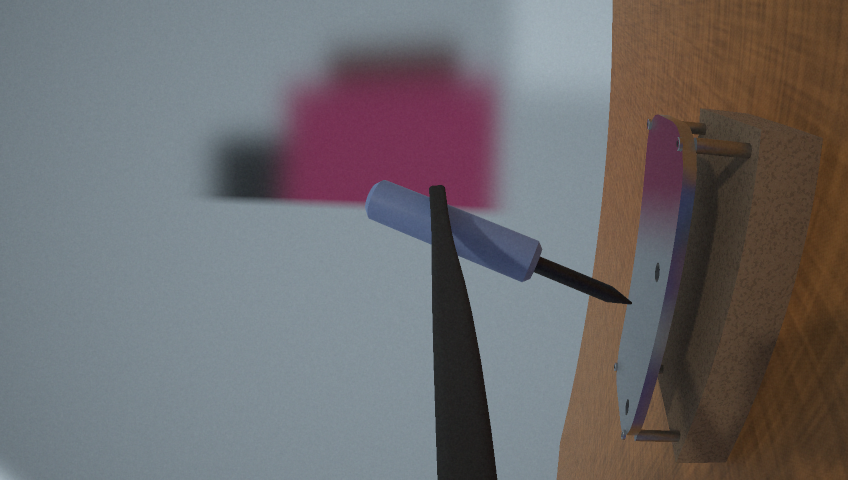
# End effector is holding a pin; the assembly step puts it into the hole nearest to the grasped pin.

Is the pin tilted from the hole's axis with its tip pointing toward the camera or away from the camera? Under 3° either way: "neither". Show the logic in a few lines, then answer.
If it were straight, the pin would be seen about 79° from end-on
It's seen about 75° from end-on
Its tail end leans 79 - 75 = 4° toward the camera, so its tip points away from the camera
Final answer: Away
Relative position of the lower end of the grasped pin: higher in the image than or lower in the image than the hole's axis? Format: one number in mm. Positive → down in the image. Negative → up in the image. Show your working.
Tip at [631, 303], hole at [657, 272]
Gap along the axis ≈ 12.0 mm
Pushed straight in, it lands at [666, 305]
Its miss has a component of 32.4 px down in the image
Scale that way ≈ 2.93 px/mm
Offset = 32.4 / 2.93 = 11.1 mm
Final answer: 11.1
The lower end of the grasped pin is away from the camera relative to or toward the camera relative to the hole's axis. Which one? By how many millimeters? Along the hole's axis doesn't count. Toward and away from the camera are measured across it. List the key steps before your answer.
Tip at [631, 303], hole at [657, 272]
Gap along the axis ≈ 12.0 mm
Pushed straight in, it lands at [666, 305]
Its miss has a component of 11.2 px toward the camera
Scale that way ≈ 0.7 px/mm
Offset = 11.2 / 0.7 = 16.0 mm
Final answer: 16.0 mm toward
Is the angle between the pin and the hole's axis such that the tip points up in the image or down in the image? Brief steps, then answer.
Tip at [631, 303]
50 mm back along its center line: [491, 245]
If it were straight, that would be at [481, 292]
The difference has a component of 47.3 px up in the image
At about 3.06 px/mm, that's 47.3 / 3.06 = 15.5 mm
Its tail end leans asin(15.5 / 50) = 18° that way, so its tip points down in the image
Final answer: Down
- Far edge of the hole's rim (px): [655, 272]
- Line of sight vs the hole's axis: 76°
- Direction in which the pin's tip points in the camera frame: [0.90, 0.37, -0.22]
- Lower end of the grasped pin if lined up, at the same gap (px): [625, 270]
